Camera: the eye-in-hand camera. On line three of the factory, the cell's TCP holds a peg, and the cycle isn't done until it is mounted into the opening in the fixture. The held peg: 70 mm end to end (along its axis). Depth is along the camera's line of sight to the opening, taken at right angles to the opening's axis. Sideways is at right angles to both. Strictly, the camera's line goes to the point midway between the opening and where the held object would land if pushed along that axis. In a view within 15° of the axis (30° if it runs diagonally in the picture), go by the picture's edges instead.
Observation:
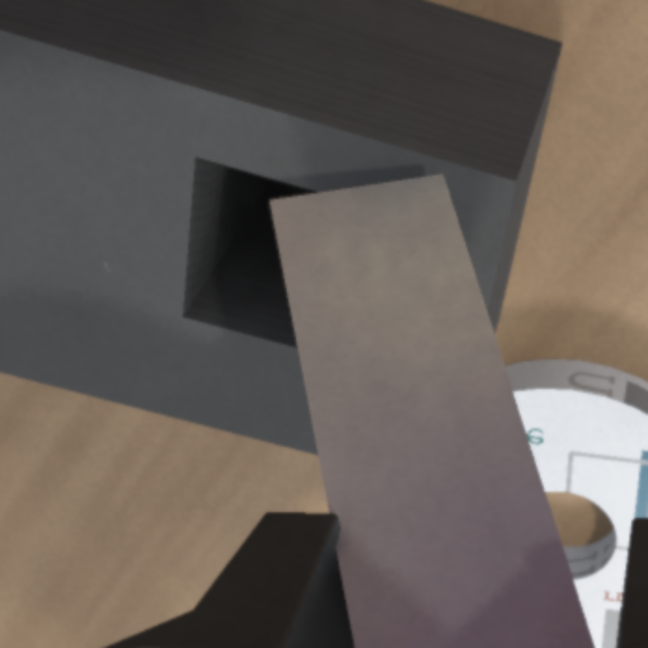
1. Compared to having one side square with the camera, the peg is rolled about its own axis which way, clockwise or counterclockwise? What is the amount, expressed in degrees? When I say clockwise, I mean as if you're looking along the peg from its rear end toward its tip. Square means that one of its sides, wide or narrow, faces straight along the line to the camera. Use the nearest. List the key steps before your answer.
Across its tip, its midline runs from (295, 265) to (441, 241)
Square to the camera, that would run from (296, 268) to (441, 238)
So it's rolled about 3° clockwise
So: 3° clockwise
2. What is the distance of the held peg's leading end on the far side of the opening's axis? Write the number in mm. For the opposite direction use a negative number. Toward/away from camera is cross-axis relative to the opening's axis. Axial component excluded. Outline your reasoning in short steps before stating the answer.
Tip at (369, 253), opening at (278, 264)
Gap along the axis ≈ 7.0 mm
Pushed straight in, it lands at (383, 222)
Its miss has a component of 88.9 px closer to the camera
Scale that way ≈ 8.52 px/mm
Offset = 88.9 / 8.52 = 10.4 mm
So: -10.4
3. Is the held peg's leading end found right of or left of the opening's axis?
Right
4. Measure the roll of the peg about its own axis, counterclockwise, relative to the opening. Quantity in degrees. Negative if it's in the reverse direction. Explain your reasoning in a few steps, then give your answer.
Across its tip, its midline runs from (295, 265) to (441, 241)
Matched to the opening, that would run from (294, 246) to (441, 259)
So it's rolled about 17° counterclockwise
So: 17
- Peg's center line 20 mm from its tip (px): (402, 383)
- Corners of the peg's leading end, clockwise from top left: (280, 201), (432, 178), (449, 300), (309, 324)
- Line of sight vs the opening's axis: 31°
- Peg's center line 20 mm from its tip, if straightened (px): (321, 353)
